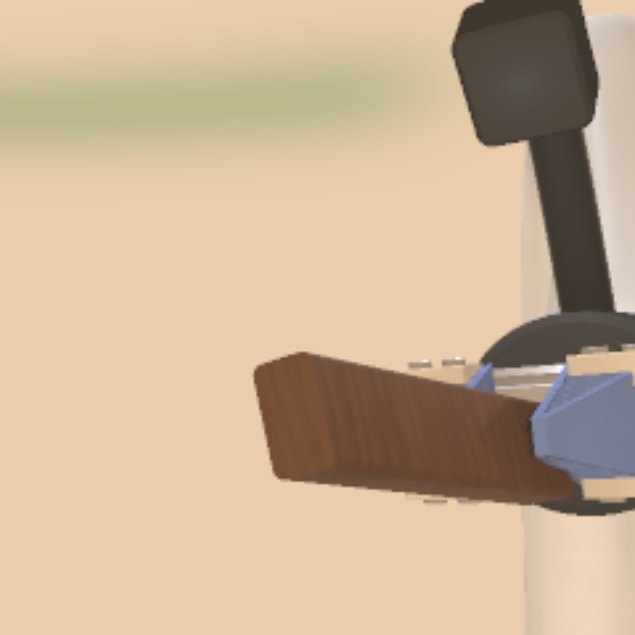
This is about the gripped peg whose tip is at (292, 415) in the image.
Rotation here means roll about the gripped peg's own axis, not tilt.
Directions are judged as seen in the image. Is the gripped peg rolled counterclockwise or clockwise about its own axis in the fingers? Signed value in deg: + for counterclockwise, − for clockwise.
10

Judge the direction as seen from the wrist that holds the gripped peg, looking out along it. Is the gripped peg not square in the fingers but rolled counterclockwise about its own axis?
no

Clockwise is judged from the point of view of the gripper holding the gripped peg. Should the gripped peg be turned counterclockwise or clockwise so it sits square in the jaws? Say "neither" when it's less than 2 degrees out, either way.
counterclockwise

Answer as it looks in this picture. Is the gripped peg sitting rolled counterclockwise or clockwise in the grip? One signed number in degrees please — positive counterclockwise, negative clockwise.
10
